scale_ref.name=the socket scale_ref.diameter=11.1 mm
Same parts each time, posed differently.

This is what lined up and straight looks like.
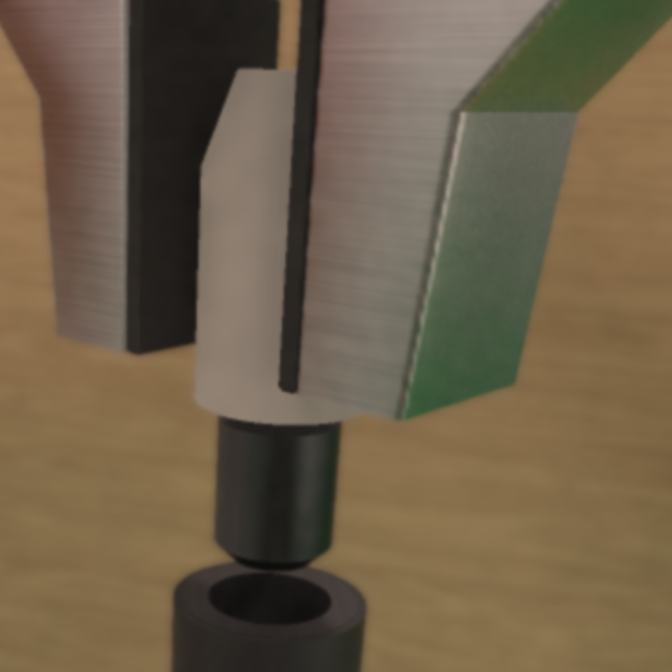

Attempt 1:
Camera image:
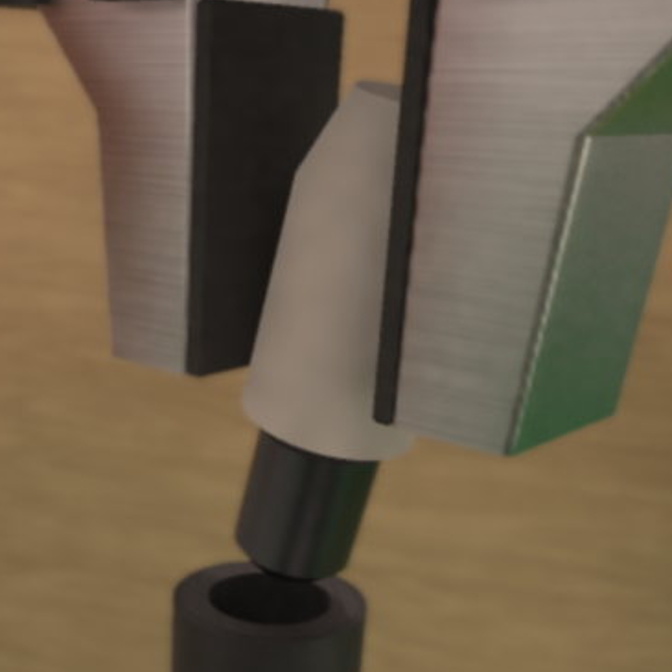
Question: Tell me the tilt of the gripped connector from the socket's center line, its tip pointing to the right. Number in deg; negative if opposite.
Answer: -10.3

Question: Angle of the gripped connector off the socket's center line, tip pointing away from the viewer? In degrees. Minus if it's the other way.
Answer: 8.0

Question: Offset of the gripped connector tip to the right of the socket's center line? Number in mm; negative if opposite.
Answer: 1.4
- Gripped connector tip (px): [287, 559]

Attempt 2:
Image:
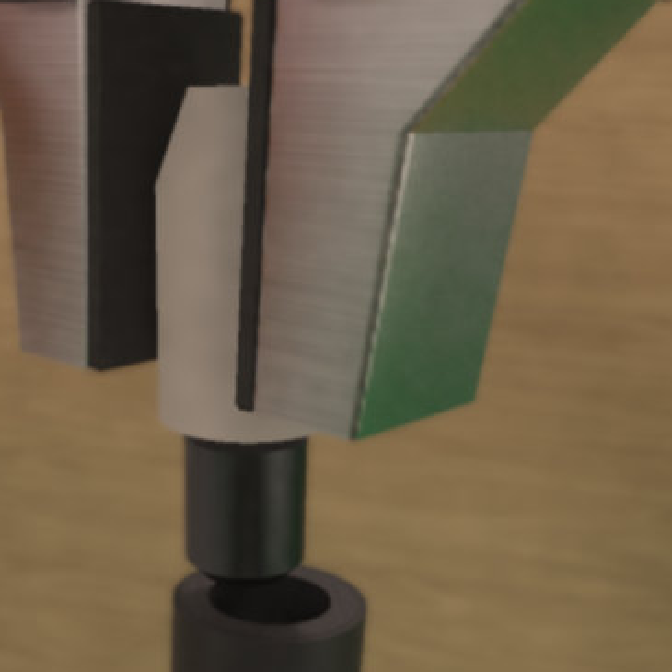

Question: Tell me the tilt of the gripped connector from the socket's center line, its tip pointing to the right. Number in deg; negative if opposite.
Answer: 1.8

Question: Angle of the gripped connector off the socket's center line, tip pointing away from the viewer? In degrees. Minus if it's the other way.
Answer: 0.9

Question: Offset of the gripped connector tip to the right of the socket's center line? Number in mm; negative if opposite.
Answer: -2.3
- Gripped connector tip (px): [244, 569]

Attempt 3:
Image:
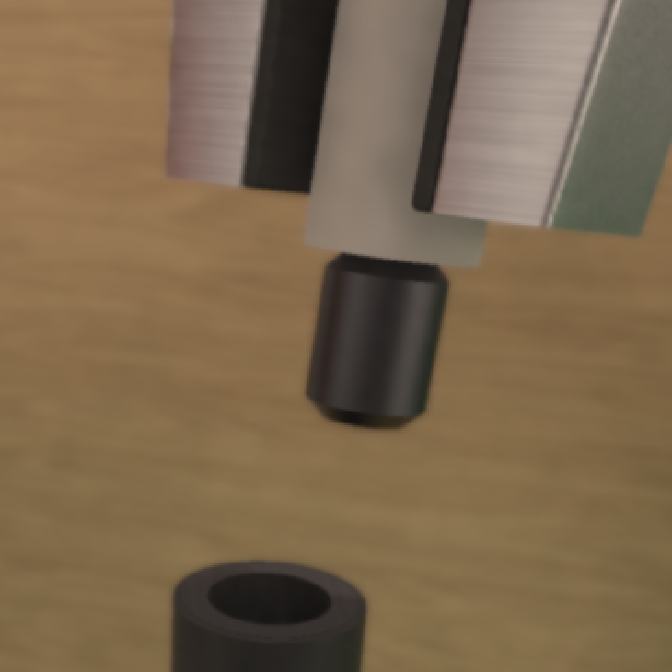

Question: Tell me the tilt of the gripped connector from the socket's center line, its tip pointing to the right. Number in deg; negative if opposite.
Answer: -4.9

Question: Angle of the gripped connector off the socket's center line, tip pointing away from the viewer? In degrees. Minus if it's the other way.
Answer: -4.3

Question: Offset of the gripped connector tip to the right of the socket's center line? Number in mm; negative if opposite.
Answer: 6.9
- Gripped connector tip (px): [362, 419]

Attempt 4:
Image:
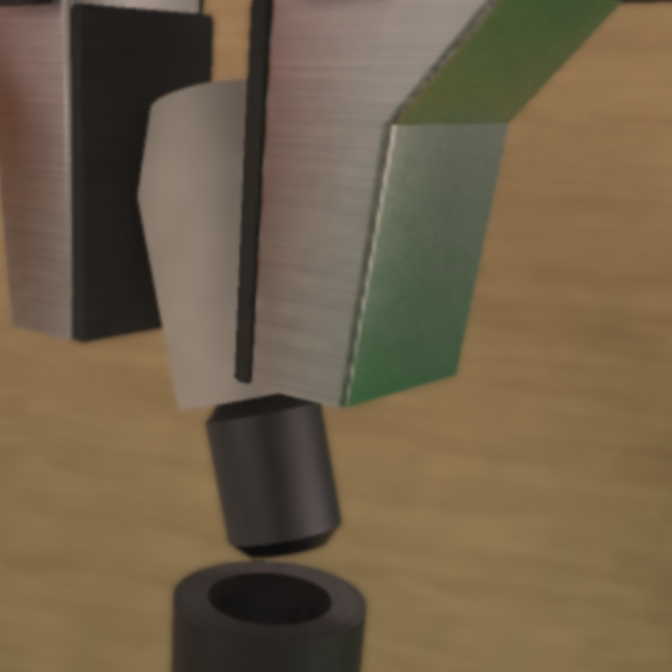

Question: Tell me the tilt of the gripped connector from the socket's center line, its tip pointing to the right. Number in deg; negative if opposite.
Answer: 13.7

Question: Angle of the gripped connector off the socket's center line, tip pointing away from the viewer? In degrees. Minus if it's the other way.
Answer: -12.5

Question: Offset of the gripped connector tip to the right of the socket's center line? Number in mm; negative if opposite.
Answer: 1.4
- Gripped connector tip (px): [287, 549]

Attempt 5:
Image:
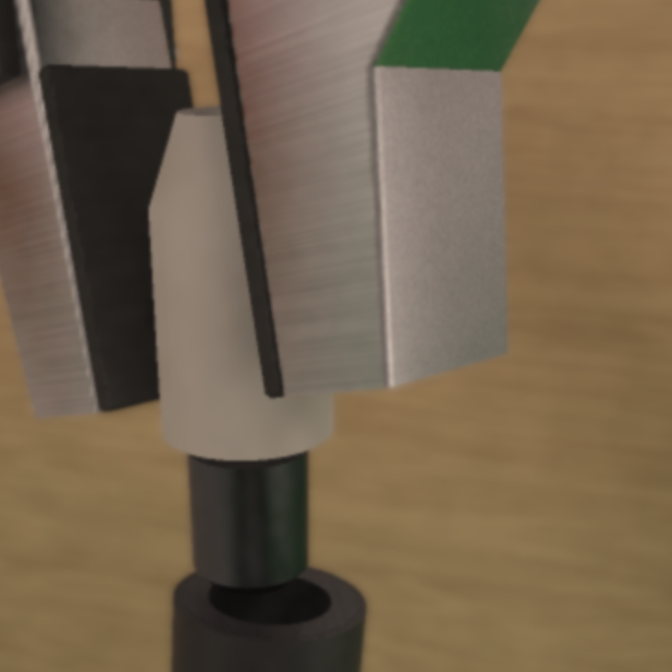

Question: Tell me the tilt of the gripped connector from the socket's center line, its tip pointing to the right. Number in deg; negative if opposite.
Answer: 3.9

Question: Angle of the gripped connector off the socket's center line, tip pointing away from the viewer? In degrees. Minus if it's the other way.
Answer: 4.0

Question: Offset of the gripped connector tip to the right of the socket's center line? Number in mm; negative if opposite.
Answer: -1.7
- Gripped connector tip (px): [250, 575]

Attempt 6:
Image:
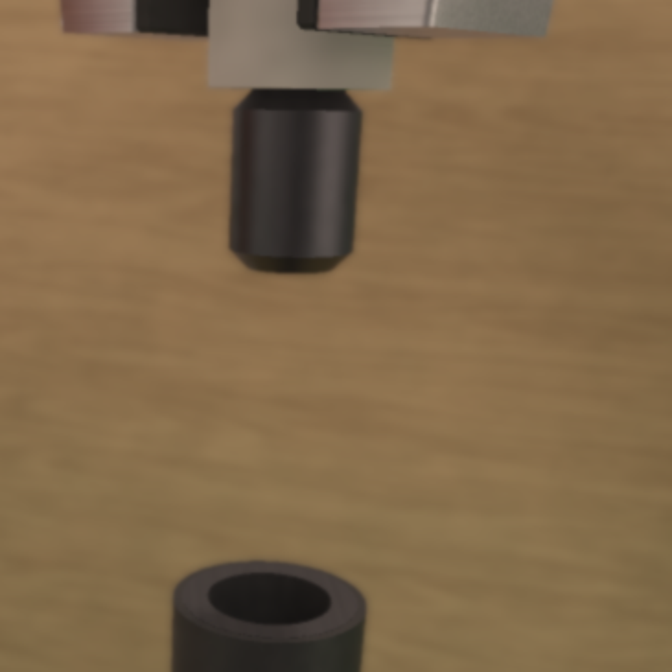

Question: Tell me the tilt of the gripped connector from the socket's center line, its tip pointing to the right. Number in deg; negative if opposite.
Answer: 0.6

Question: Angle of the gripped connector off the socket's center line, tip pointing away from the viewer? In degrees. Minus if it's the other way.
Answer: -0.7

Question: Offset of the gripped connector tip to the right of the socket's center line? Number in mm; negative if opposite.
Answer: 0.1
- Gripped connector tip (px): [289, 268]

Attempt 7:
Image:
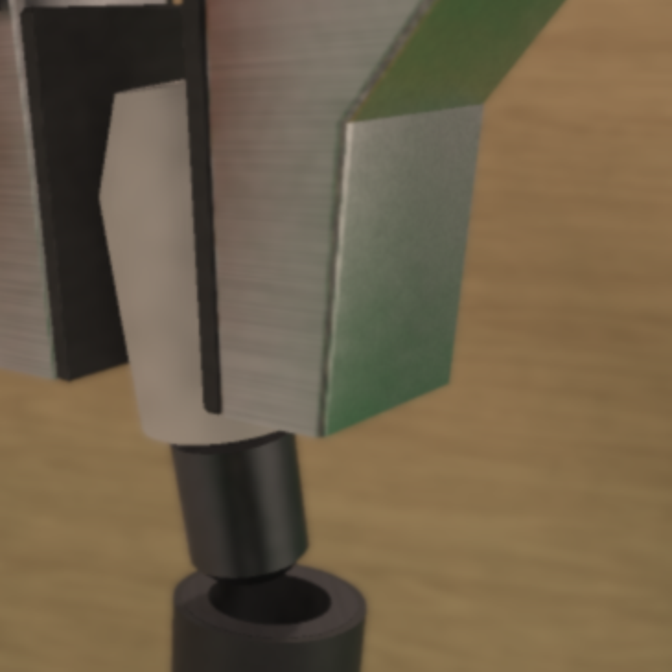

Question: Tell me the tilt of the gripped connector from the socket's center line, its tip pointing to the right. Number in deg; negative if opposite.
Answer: 10.4

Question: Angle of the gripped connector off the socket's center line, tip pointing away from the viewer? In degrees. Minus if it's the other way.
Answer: 2.8

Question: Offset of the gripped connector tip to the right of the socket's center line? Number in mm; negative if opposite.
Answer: -1.7
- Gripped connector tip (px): [251, 566]
